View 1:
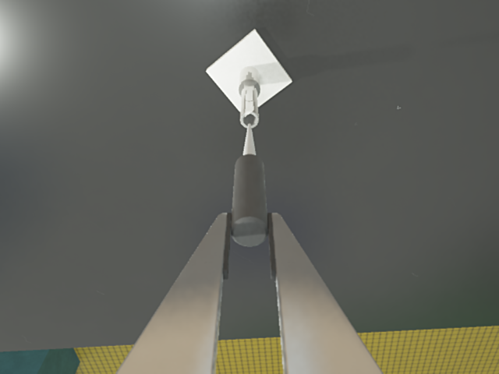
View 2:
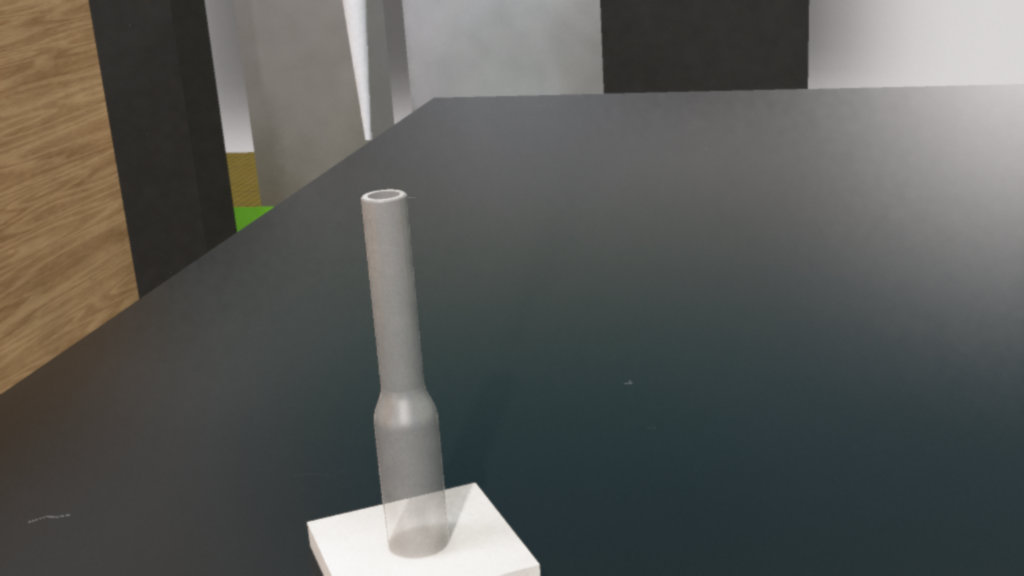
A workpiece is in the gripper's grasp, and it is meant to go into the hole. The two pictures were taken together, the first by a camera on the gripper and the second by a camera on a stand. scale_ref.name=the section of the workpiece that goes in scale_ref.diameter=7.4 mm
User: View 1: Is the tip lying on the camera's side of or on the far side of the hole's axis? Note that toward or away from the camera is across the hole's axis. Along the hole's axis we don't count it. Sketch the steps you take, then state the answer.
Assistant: View 1: tip at [249, 124], hole at [249, 120]
View 2: tip at [368, 139], hole at [383, 195]
Let g be the gap along the axis, d the offset away from view 1's camera, and s the offset to the right in view 1
s ≈ 0.0 mm
In view 1 it looks 2.7 mm out along the axis: 0.37 g + 0.93 d = 2.7
In view 2 it looks 13.9 mm out along the axis: 0.97 g - 0.1 d + 0.22 s = 13.9
Solving: g = 14.1 mm, d = -2.7 mm
Final answer: Camera's side
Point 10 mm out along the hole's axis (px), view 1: [249, 126]
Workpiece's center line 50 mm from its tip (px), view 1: [249, 165]
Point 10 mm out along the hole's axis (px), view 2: [379, 155]
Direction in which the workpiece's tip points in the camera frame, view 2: [0.06, 0.94, 0.32]
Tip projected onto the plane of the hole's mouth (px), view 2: [374, 194]
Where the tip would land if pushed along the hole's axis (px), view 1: [249, 116]
